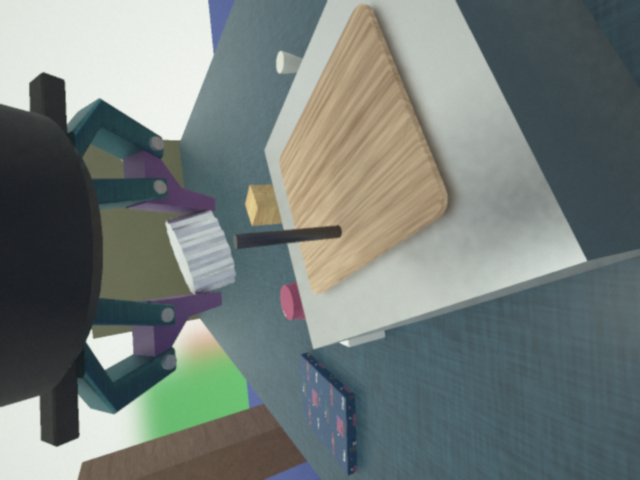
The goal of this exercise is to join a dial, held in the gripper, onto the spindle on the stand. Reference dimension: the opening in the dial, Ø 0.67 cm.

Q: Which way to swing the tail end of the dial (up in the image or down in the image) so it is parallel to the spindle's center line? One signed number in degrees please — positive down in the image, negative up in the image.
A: -13.4
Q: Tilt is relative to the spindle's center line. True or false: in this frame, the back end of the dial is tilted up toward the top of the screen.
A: False
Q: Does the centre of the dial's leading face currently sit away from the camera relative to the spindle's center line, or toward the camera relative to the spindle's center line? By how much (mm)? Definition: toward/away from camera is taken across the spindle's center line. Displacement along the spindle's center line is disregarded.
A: 3 mm toward
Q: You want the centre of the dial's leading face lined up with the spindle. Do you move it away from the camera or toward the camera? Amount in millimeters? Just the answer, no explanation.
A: 3 mm away
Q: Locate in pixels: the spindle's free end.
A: (235, 241)
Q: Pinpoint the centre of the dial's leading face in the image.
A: (219, 246)
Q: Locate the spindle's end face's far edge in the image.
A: (233, 241)
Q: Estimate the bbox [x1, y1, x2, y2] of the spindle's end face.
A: [233, 234, 237, 249]
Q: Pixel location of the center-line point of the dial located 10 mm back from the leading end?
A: (195, 254)
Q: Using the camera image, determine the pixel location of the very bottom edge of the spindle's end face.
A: (236, 249)
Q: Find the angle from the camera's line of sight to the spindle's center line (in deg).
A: 76.6
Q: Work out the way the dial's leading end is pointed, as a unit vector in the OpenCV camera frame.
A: [0.83, -0.33, 0.45]
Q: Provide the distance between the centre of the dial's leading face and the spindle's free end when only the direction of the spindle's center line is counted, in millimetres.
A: 7
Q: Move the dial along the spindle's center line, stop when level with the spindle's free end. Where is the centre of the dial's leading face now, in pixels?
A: (236, 244)
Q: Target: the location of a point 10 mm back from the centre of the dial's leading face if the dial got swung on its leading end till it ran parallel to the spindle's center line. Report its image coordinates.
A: (193, 248)
